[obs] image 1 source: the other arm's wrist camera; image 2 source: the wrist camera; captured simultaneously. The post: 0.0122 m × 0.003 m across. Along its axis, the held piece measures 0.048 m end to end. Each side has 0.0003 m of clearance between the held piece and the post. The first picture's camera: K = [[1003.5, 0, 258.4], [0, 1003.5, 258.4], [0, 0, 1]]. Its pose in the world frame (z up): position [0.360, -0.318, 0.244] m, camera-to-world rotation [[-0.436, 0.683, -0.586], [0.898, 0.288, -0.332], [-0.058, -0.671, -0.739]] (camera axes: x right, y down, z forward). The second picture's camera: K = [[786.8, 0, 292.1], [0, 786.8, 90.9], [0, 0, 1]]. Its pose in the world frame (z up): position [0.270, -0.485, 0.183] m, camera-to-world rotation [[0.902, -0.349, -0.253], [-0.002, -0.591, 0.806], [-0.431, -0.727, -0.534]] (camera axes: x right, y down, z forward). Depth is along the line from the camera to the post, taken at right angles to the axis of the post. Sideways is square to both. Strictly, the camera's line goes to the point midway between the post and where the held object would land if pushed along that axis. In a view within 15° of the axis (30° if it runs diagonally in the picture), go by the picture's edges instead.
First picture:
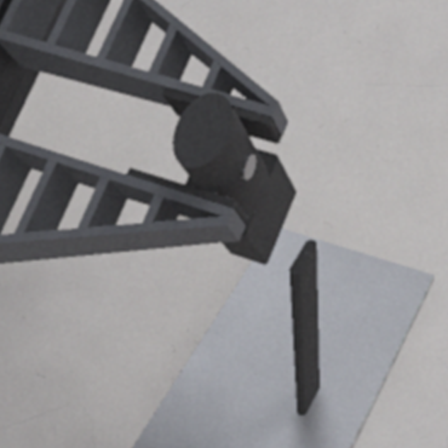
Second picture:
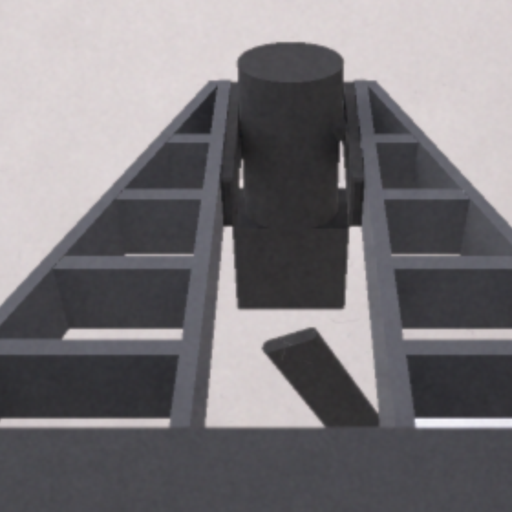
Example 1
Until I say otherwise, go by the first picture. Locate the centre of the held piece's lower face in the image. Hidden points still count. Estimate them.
(263, 222)

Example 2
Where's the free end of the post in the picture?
(303, 256)

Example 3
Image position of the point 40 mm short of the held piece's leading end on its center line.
(215, 149)

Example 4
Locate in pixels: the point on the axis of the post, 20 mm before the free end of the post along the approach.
(301, 197)

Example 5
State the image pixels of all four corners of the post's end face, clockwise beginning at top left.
(307, 238), (318, 241), (298, 275), (287, 272)

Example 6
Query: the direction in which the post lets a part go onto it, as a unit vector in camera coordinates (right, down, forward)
[0.06, 0.67, 0.74]

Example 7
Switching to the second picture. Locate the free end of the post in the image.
(289, 339)

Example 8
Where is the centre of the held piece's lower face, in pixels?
(291, 289)

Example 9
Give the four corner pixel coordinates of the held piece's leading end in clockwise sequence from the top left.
(239, 268), (342, 268), (345, 310), (236, 310)

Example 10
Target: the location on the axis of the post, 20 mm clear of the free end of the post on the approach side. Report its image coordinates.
(242, 279)

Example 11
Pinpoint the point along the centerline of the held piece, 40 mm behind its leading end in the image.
(290, 108)

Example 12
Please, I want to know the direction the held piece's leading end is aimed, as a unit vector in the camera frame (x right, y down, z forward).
[0.00, 0.81, 0.58]

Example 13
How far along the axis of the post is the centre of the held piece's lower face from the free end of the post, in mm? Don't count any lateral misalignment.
19.0 mm

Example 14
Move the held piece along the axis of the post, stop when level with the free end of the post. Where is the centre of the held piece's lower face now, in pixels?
(334, 348)

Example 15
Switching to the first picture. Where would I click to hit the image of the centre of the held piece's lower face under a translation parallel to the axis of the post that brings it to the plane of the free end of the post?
(267, 277)

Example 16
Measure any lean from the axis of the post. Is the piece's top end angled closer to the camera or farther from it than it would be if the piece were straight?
It's angled closer to the camera.

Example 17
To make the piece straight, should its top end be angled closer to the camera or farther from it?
It should be angled farther from the camera.

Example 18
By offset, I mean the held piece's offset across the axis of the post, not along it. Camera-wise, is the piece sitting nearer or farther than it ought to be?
nearer

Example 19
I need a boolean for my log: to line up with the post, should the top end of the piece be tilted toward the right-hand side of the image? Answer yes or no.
yes

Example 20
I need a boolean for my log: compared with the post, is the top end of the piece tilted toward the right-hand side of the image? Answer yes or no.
no

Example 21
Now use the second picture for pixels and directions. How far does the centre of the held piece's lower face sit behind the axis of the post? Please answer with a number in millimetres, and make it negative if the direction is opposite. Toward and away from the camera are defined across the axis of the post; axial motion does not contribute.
-9.0
